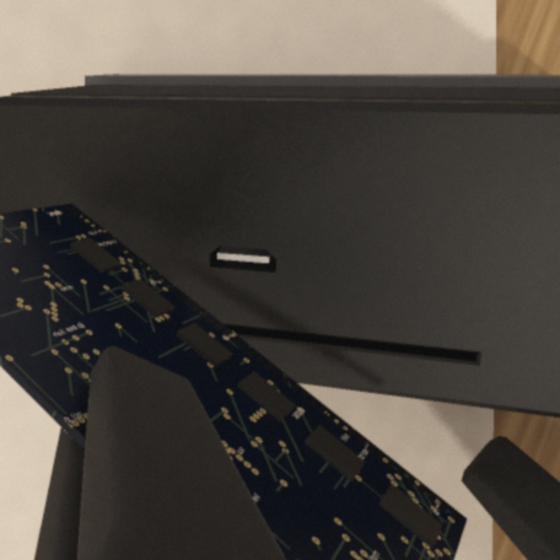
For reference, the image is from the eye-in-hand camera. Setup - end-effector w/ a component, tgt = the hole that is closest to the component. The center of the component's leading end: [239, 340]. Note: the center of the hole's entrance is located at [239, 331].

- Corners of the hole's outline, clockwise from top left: [50, 306], [466, 352], [465, 361], [50, 313]
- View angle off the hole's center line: 21°

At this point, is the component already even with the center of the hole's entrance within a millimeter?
No
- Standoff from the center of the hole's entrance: 19.5 mm
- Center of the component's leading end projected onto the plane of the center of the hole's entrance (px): [249, 309]
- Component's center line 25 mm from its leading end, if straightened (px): [220, 394]

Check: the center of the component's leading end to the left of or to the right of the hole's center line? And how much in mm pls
0.5 mm right

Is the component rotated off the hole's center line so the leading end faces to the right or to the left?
Right

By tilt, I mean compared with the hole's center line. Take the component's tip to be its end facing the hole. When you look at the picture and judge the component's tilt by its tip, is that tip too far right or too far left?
The tip is too far right.

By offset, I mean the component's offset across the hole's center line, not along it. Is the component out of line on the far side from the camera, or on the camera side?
On the camera side, 5.8 mm.

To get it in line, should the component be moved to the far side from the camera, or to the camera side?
To the far side from the camera, 5.8 mm.

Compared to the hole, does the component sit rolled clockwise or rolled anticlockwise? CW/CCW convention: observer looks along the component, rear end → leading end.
Clockwise
